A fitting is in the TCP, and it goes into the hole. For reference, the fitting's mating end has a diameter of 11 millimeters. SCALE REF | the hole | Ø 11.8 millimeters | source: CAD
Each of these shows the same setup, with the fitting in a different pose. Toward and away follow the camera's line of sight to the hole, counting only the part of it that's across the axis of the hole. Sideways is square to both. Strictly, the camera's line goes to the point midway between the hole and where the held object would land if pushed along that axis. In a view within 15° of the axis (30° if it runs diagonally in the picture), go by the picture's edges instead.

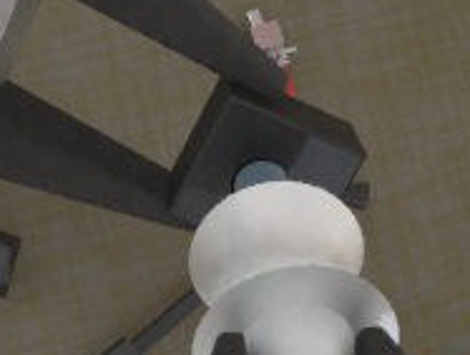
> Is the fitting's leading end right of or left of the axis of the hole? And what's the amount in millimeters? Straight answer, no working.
0 mm
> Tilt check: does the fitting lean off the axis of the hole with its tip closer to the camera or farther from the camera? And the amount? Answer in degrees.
0°
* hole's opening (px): [259, 185]
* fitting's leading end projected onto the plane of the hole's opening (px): [261, 184]

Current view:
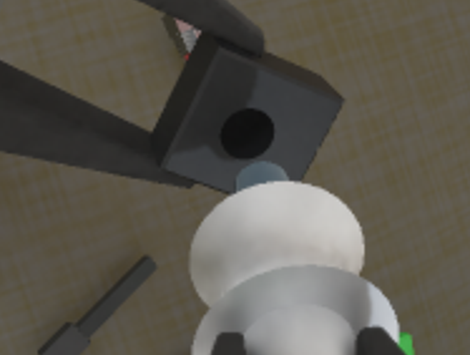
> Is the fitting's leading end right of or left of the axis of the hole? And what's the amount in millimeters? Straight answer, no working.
left, 3 mm
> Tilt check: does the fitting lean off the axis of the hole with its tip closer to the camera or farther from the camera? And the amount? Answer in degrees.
farther, 4°
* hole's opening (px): [247, 134]
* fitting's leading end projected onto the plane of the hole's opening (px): [247, 160]

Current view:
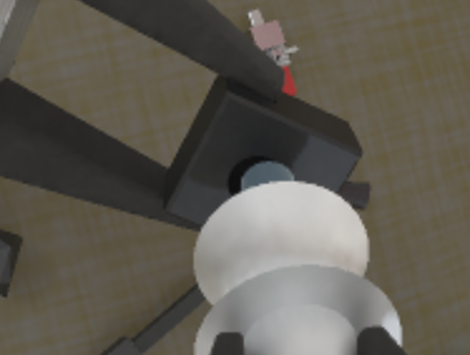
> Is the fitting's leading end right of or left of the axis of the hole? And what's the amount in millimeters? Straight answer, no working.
right, 2 mm
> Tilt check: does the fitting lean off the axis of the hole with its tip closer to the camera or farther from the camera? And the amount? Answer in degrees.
0°
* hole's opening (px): [256, 182]
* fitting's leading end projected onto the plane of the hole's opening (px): [266, 182]

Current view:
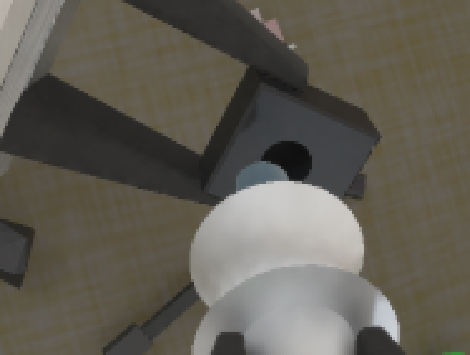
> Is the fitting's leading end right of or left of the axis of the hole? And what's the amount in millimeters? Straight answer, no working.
left, 6 mm
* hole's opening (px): [286, 164]
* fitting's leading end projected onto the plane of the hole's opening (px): [251, 147]

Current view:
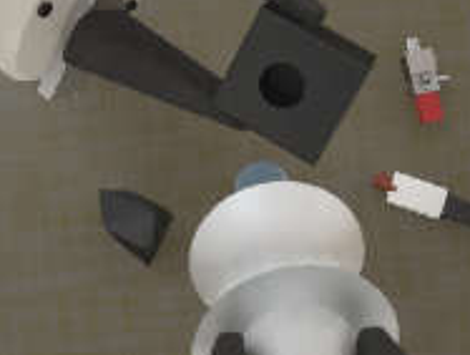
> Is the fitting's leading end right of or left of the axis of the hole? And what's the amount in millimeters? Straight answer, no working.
right, 5 mm
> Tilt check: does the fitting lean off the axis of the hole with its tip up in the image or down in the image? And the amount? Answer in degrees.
up, 6°
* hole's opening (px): [282, 85]
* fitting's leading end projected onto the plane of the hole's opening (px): [299, 126]

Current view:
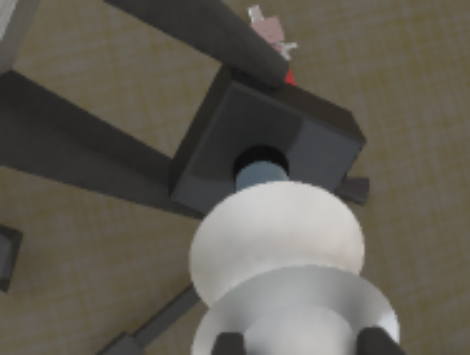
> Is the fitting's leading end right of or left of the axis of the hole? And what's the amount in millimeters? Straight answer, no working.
0 mm
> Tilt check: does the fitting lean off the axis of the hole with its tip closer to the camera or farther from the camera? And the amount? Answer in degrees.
0°
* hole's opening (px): [260, 171]
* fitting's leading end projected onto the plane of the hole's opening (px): [259, 177]

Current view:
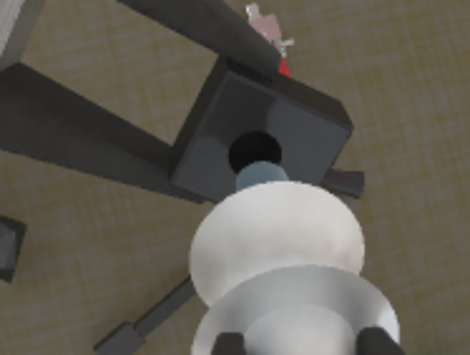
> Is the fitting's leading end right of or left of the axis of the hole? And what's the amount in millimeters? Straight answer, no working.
0 mm
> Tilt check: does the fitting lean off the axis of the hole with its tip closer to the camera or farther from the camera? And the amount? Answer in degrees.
0°
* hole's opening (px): [255, 155]
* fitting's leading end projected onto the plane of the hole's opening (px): [255, 155]

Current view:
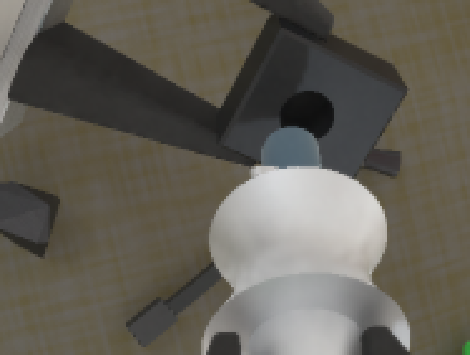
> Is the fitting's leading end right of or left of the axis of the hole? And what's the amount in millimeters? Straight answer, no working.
left, 5 mm
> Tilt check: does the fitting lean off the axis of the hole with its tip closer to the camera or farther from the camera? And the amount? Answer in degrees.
closer, 6°
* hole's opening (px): [307, 116]
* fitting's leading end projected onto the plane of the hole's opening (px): [284, 122]
